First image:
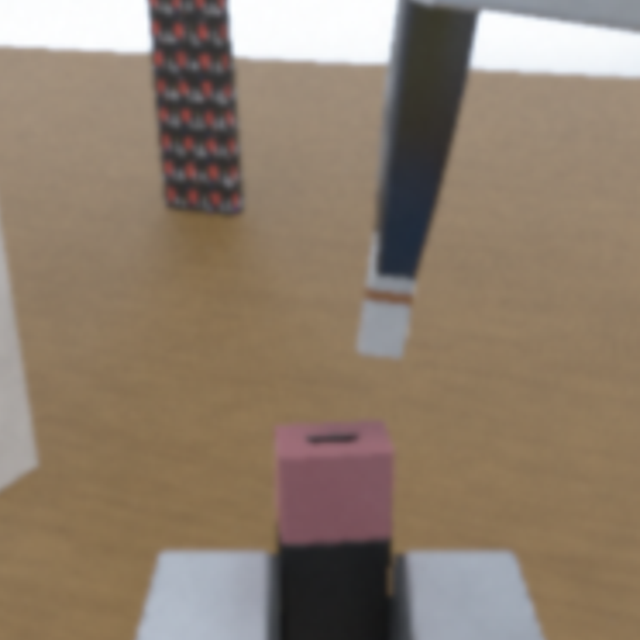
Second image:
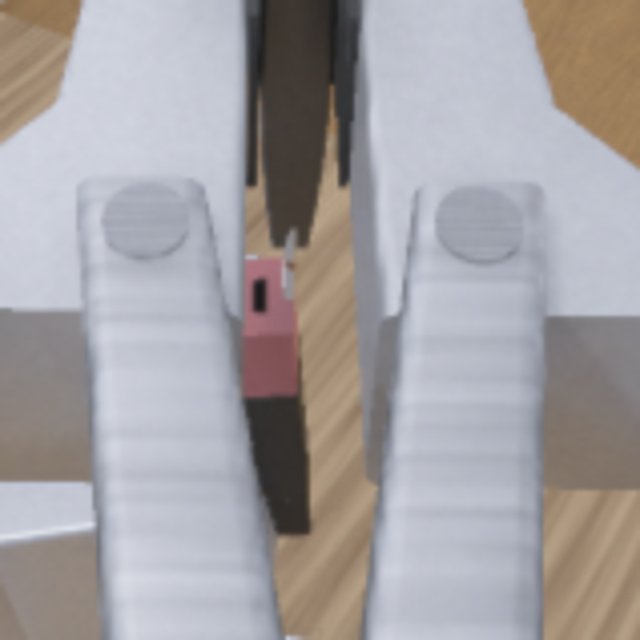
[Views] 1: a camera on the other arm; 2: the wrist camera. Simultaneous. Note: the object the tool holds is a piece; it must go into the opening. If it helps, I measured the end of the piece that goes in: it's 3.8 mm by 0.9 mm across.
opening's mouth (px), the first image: [332, 438]
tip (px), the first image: [380, 354]
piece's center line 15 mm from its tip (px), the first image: [412, 160]
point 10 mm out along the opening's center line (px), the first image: [332, 318]
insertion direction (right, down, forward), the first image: [0.01, 0.88, 0.48]
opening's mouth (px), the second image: [259, 295]
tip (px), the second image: [288, 281]
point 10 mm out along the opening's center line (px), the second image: [250, 210]
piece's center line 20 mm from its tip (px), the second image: [293, 121]
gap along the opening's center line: 5.7 mm
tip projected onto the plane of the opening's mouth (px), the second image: [292, 330]
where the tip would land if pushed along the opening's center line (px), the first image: [379, 420]

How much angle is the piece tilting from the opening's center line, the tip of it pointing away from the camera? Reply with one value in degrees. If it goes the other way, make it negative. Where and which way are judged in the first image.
-6

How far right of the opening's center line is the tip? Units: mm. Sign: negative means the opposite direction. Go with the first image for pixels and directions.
3.7

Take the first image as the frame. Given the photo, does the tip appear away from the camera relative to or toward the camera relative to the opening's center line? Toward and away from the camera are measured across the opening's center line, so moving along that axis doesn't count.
away

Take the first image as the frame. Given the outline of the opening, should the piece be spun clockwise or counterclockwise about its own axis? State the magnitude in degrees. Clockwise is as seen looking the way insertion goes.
0 degrees

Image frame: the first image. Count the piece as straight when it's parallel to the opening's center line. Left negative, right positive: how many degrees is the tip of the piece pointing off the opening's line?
-8°

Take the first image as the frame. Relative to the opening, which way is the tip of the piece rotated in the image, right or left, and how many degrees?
Left, 8 degrees

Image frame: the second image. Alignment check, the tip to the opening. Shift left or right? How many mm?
2.6 mm left

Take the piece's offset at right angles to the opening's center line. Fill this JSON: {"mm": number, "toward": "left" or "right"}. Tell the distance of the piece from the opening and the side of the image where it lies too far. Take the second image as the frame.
{"mm": 2.6, "toward": "right"}
